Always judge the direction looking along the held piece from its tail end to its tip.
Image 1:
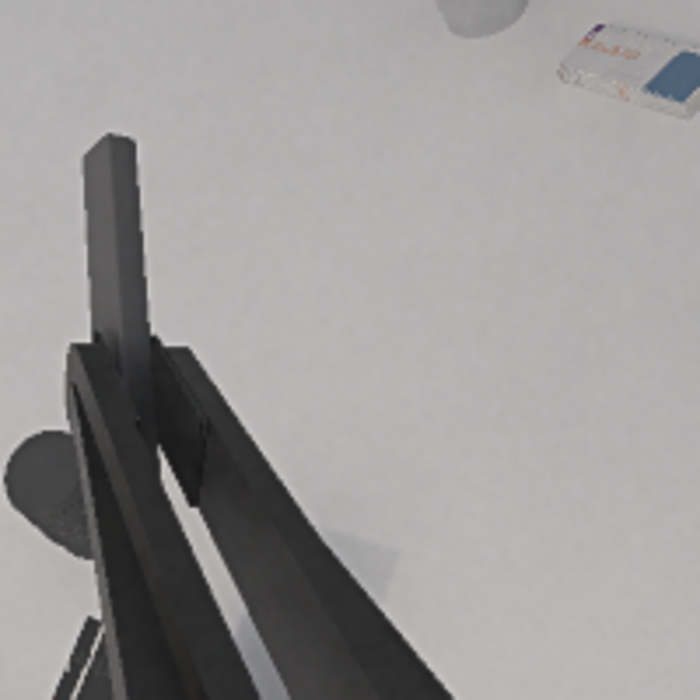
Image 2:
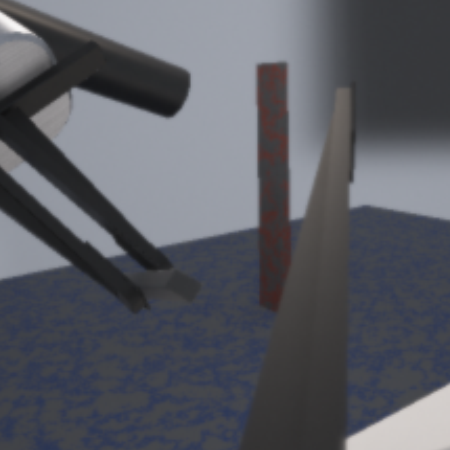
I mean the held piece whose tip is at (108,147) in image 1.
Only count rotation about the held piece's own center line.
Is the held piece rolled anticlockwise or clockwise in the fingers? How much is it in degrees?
Clockwise, 19°
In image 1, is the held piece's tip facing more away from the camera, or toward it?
Away
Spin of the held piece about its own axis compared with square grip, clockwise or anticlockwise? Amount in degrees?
Clockwise, 19°
